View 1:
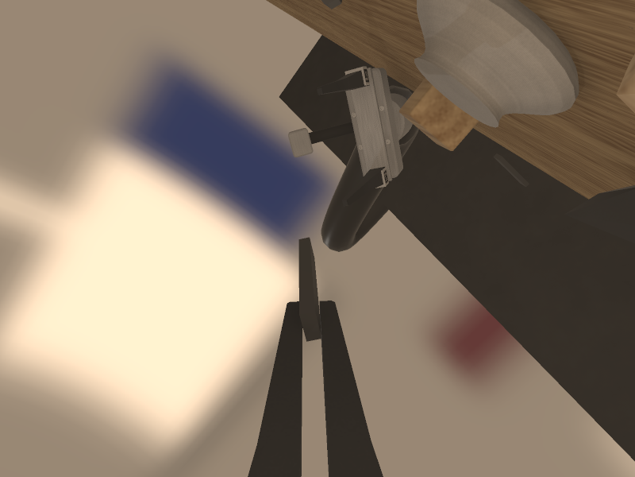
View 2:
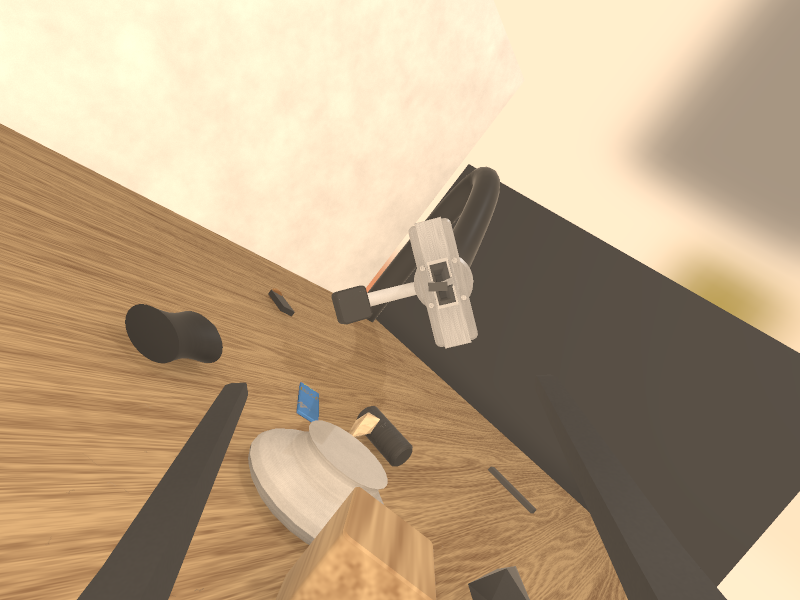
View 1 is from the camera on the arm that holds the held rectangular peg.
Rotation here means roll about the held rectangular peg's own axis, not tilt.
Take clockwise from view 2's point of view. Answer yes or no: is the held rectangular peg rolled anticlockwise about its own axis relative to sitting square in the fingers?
No
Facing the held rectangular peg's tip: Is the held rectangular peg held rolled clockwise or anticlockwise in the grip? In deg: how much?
Clockwise, 11°
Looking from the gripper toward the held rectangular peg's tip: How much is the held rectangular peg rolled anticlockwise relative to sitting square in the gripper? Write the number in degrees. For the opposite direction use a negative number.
11
